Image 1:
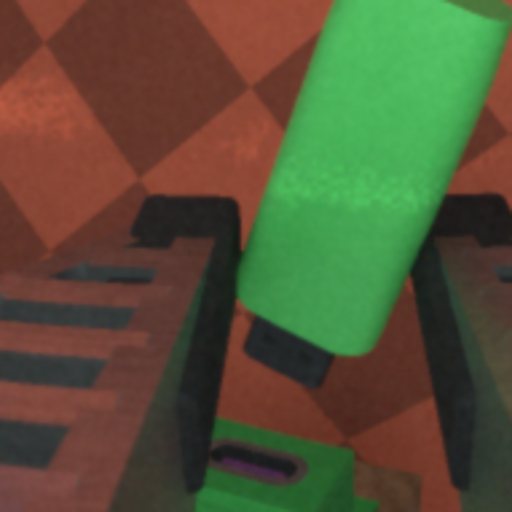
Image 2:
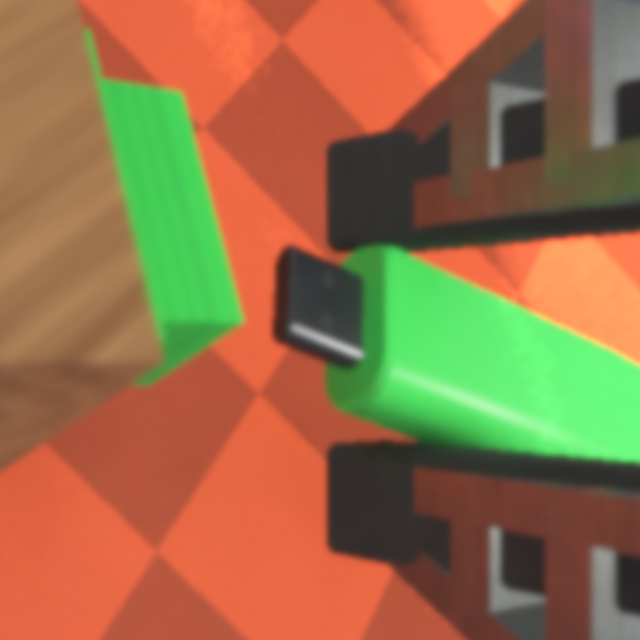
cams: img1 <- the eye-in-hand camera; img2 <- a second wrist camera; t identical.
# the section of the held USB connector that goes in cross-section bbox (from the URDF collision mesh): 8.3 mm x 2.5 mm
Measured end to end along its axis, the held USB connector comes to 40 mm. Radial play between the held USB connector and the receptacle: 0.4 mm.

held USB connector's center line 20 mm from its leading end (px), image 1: [351, 197]
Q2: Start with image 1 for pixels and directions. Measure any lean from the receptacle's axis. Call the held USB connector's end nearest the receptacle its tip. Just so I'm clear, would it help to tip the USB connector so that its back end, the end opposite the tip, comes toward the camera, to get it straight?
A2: No
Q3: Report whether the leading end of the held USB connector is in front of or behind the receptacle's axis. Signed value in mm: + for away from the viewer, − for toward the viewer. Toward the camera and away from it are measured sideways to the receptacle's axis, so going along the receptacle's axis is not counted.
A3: 0
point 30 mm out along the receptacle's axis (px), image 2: [457, 260]
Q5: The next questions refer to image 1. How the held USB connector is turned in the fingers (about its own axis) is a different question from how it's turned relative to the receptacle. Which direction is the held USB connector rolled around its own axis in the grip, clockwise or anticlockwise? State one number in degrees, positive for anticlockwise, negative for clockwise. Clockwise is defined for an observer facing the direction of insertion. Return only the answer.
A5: -22
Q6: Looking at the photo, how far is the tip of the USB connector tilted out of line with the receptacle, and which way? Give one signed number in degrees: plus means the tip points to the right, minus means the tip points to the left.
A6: -18°
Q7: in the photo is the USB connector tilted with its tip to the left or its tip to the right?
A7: left
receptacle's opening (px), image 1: [253, 461]
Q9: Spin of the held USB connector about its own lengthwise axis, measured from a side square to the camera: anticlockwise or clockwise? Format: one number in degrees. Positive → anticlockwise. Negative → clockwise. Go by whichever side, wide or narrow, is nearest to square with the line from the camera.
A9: -9
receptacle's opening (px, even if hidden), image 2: [165, 241]
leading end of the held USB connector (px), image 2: [281, 291]
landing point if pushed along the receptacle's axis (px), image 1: [285, 458]
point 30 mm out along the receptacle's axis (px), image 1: [240, 185]
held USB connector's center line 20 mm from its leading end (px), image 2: [478, 375]
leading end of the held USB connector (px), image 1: [281, 367]
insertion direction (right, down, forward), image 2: [-0.82, 0.00, -0.57]
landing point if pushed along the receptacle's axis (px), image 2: [159, 287]
